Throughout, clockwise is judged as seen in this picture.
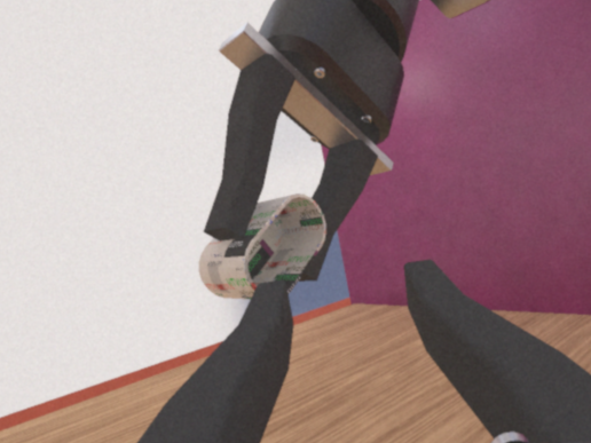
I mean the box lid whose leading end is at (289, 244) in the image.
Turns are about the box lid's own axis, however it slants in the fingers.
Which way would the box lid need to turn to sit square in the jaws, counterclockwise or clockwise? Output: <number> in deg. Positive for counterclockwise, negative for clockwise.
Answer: 19
